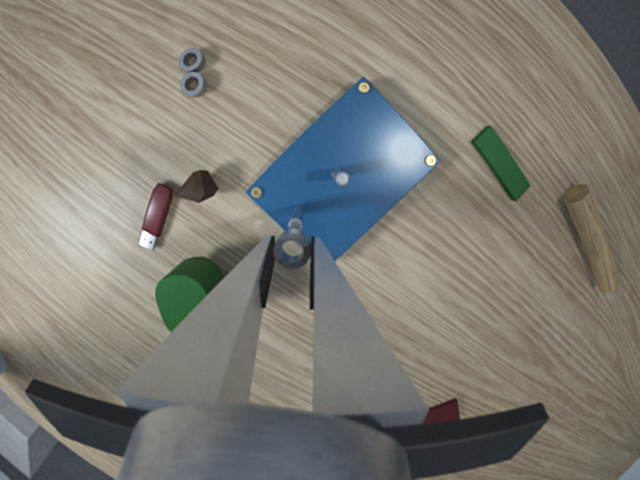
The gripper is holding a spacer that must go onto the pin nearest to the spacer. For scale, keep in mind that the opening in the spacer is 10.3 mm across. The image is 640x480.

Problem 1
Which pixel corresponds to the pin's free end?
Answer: [295, 225]

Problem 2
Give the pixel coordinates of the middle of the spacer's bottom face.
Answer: [293, 245]

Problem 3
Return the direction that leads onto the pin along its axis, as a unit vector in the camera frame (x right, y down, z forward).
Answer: [-0.01, -0.26, 0.97]

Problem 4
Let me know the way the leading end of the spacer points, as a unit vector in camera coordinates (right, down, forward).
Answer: [-0.02, -0.26, 0.97]

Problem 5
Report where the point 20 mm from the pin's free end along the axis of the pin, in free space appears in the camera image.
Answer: [292, 236]

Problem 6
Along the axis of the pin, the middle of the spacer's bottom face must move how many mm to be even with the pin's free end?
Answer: Hard to tell when looking along the axis: about 0 to 5 mm. A side view would help.

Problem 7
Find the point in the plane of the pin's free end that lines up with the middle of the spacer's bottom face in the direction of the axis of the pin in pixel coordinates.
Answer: [293, 243]

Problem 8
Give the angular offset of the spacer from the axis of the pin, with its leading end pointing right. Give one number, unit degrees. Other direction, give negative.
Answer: 0

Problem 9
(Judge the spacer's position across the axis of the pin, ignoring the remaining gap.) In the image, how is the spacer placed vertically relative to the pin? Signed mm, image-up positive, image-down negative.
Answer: -9.1 mm

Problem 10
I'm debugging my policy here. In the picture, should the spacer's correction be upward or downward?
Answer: Upward
